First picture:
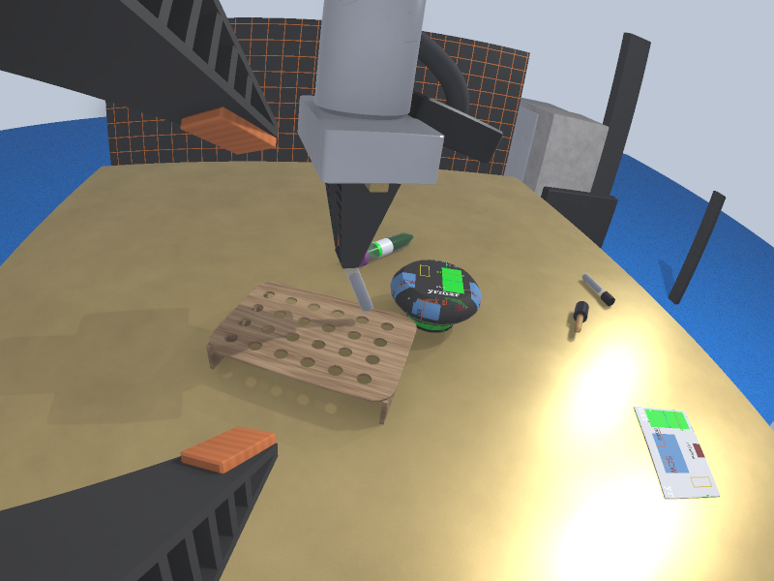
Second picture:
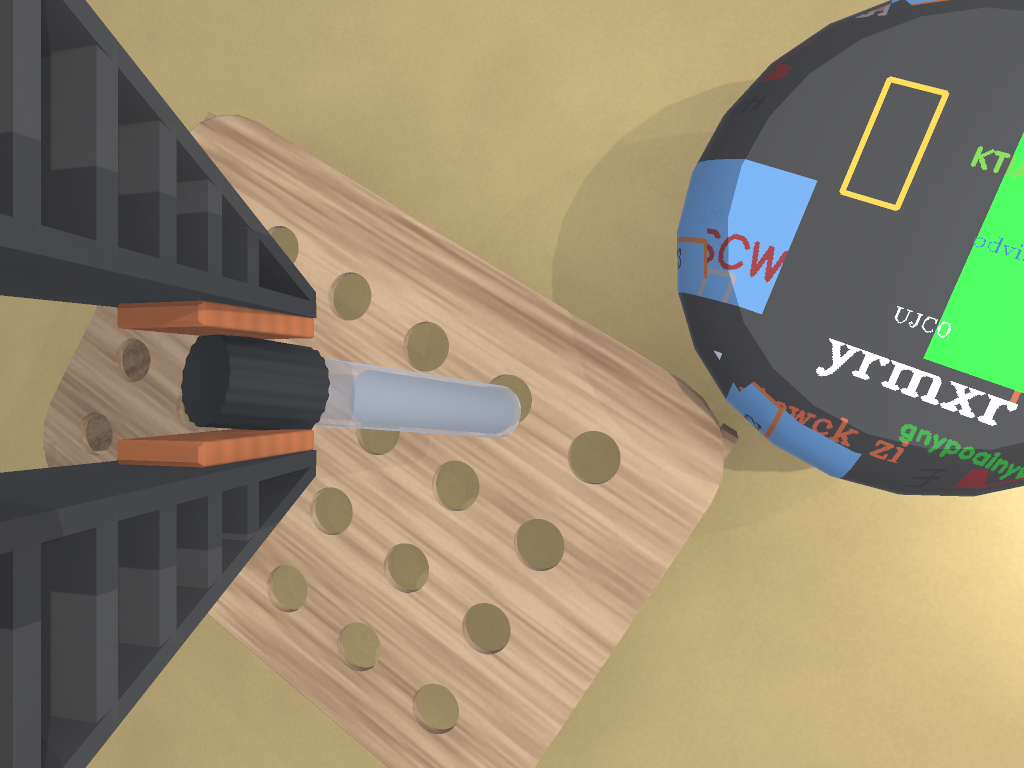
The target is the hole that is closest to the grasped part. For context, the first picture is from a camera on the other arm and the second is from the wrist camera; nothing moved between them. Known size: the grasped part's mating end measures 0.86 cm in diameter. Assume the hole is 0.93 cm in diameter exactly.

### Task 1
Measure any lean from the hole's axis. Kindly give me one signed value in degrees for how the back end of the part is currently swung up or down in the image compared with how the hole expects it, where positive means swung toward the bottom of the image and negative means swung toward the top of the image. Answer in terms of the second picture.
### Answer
-8°
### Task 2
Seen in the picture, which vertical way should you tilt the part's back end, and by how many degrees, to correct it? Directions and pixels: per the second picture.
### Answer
Down, 8°
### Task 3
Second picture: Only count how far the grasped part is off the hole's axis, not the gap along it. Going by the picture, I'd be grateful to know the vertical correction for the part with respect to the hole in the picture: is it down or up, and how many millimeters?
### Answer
Up, 2.0 mm
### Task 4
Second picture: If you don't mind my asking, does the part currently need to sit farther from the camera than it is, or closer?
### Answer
farther
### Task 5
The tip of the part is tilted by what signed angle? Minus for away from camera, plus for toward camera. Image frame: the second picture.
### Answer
+23°
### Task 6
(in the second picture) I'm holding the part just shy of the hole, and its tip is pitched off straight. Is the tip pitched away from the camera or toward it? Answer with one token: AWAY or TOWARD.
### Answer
TOWARD
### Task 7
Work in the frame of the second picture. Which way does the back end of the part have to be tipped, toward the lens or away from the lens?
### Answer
Toward the lens
